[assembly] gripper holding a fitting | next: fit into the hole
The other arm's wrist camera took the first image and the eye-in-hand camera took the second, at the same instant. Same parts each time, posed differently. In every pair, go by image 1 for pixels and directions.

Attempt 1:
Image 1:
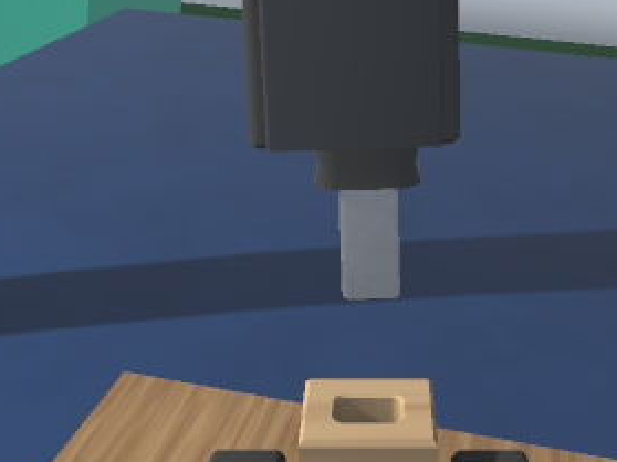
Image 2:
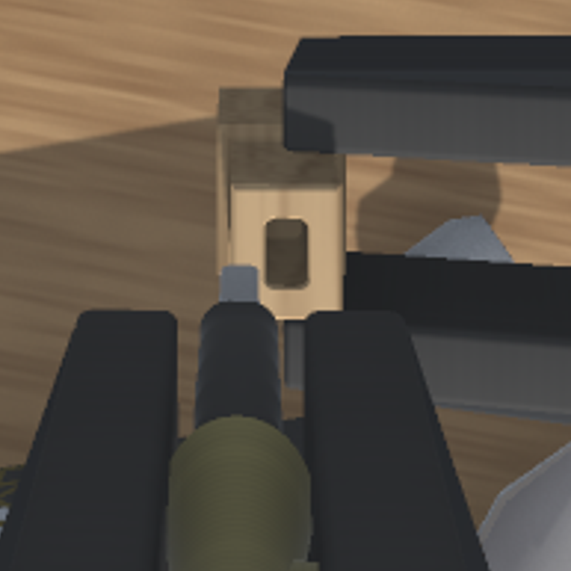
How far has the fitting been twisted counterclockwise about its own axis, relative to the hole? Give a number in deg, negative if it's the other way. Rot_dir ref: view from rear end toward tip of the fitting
0

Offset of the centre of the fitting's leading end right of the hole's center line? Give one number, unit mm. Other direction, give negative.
0

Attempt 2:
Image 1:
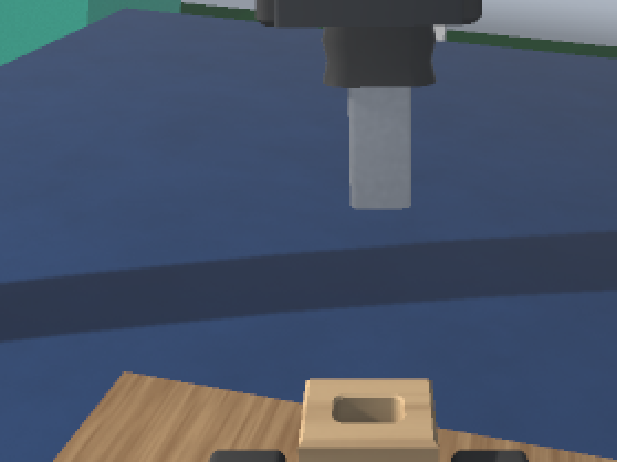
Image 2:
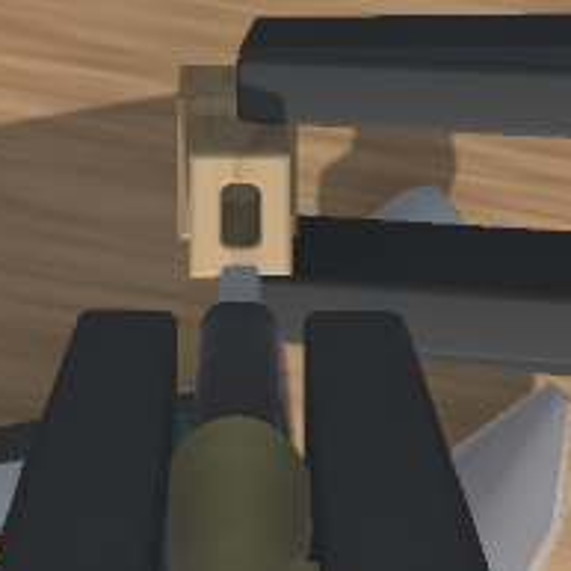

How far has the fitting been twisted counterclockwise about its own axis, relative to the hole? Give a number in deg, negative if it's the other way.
0

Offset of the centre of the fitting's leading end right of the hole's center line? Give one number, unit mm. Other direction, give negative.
1

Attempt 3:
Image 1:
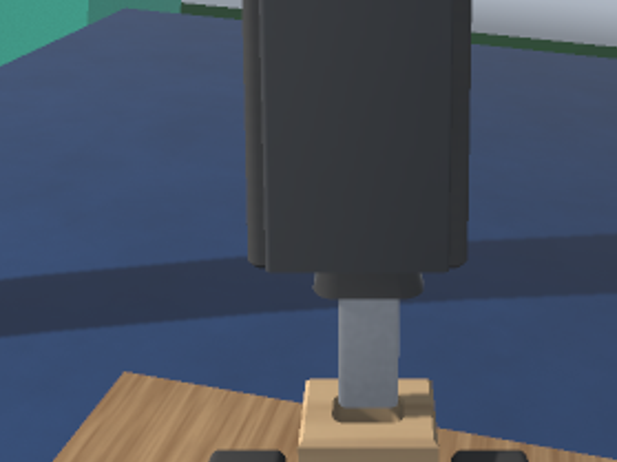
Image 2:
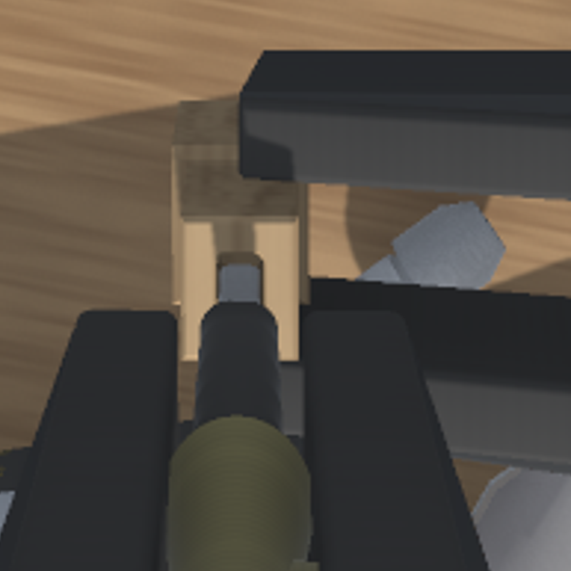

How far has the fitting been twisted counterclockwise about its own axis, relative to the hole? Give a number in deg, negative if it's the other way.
0

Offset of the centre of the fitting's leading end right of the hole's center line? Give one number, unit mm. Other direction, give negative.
0

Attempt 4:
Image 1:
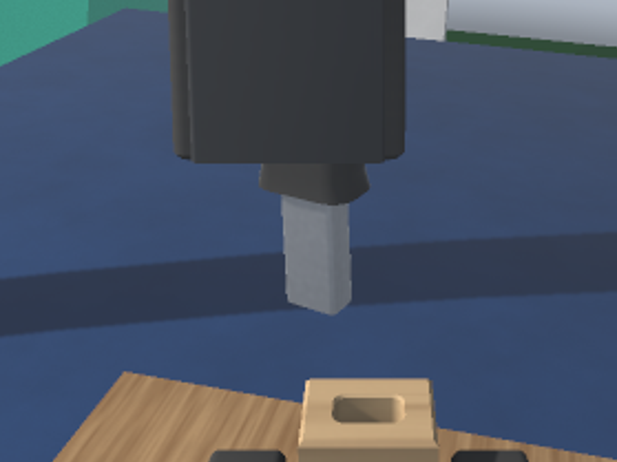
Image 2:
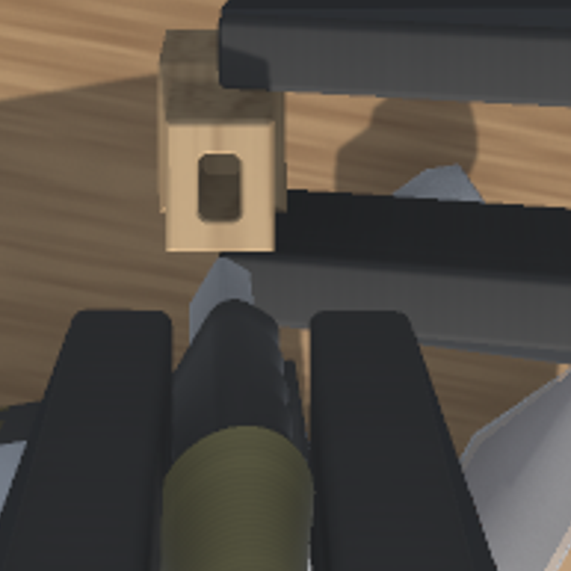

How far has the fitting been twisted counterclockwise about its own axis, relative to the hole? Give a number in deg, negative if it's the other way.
-31

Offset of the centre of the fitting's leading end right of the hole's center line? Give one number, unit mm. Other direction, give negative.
-4
